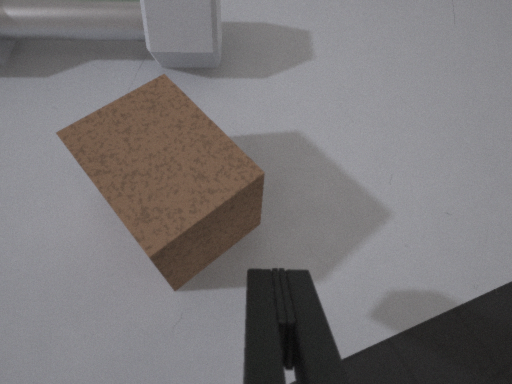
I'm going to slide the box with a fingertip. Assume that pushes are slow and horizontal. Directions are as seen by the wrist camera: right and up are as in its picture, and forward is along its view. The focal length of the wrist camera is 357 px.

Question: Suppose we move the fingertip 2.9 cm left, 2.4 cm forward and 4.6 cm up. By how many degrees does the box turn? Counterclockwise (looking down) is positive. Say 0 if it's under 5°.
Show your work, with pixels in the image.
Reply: The push goes from (277, 287) to (207, 164).
In the image, it goes mostly up.
The center of mass is at (169, 183). Projected to the push's height, it's at (161, 161).
The push's line passes right of the center of mass.
Pushing up, right of the center of mass, turns it counterclockwise.
Answer: 15

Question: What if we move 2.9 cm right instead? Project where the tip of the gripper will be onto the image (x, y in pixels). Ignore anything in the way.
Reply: (358, 287)

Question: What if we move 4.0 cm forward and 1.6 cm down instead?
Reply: (272, 298)

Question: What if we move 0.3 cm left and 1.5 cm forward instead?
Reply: (268, 277)

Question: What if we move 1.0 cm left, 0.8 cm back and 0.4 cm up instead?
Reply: (250, 282)

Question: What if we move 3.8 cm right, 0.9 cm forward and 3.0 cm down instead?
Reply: (373, 359)

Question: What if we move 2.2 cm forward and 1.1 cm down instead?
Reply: (274, 299)

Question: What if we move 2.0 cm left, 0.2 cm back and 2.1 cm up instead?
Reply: (221, 231)
